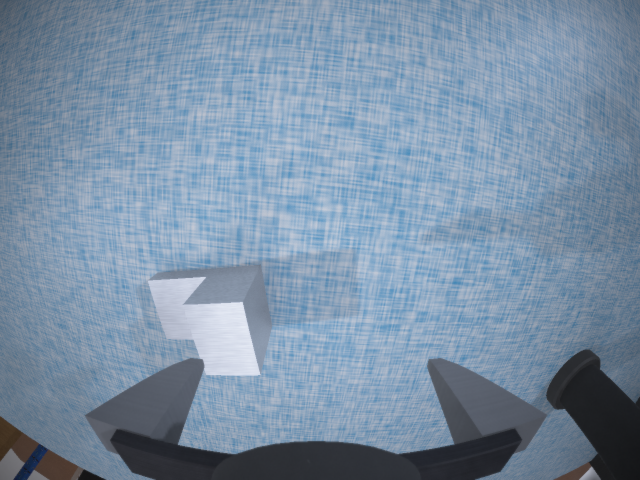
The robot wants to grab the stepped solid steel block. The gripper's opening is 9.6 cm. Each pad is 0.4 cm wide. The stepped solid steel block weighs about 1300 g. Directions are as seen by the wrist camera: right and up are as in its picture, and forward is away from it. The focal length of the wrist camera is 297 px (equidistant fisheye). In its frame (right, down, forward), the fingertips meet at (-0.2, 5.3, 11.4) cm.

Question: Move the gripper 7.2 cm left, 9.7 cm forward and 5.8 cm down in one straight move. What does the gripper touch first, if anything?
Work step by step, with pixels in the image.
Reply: Path of the gripper's tip: (315, 368) to (227, 379)
Height above the table: 10.9 cm to 2.9 cm
Nothing is in the way.
Answer: Nothing

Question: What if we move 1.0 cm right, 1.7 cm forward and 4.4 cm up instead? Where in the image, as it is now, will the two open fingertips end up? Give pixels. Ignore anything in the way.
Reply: (231, 258) and (438, 258)

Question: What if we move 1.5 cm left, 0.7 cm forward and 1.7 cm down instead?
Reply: (184, 386) and (388, 392)
